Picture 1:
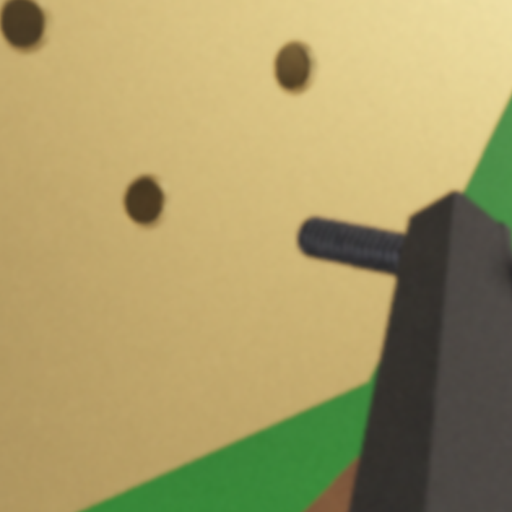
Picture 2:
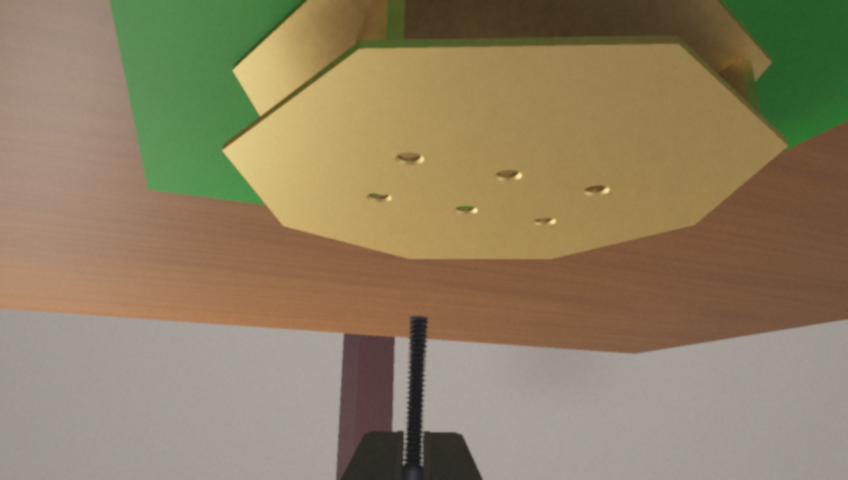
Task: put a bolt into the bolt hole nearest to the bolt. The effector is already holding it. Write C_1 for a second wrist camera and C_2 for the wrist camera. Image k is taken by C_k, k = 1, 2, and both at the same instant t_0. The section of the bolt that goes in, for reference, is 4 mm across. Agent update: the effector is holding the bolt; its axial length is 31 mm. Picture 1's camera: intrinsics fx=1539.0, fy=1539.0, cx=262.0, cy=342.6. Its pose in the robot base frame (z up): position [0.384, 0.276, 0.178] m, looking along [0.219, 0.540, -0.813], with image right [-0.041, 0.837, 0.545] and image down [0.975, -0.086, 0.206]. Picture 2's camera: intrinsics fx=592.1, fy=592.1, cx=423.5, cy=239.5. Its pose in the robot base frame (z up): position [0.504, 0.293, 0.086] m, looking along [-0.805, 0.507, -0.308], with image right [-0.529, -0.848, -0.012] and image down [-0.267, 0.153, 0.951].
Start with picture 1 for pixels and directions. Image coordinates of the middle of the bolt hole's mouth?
[147, 202]
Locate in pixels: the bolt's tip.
[311, 236]
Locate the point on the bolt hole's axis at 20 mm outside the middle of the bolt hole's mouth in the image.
[243, 228]
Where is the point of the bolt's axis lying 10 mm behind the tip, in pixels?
[382, 251]
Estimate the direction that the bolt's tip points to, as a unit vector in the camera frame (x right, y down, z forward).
[-0.58, -0.18, 0.79]
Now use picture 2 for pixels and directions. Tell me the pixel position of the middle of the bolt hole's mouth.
[409, 158]
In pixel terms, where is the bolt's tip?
[418, 317]
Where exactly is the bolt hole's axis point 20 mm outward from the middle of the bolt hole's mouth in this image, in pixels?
[407, 246]
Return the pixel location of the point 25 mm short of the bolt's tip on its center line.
[413, 449]
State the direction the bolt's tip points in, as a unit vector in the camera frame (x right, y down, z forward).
[0.04, -0.96, 0.27]
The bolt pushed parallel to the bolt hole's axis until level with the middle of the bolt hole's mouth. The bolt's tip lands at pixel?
[421, 159]
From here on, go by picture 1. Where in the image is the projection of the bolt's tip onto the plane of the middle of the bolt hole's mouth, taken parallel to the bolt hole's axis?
[130, 189]
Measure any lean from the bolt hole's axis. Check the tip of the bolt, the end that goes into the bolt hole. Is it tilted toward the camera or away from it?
Toward the camera
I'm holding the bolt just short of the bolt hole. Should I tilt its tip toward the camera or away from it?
Away from the camera.
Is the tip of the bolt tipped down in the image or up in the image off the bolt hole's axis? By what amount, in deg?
down, 2°
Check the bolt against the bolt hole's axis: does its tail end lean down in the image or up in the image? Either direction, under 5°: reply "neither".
neither
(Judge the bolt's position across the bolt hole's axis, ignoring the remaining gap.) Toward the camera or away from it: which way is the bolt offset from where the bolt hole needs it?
Toward
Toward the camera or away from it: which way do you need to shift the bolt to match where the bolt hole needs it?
Away
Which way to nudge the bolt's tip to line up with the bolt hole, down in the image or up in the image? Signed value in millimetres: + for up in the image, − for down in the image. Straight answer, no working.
-0.9
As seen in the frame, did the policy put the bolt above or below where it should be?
Above
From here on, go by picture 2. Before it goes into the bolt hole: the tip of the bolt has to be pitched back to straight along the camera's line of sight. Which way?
Away from the lens
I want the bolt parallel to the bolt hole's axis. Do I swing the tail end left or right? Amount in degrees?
right, 1°
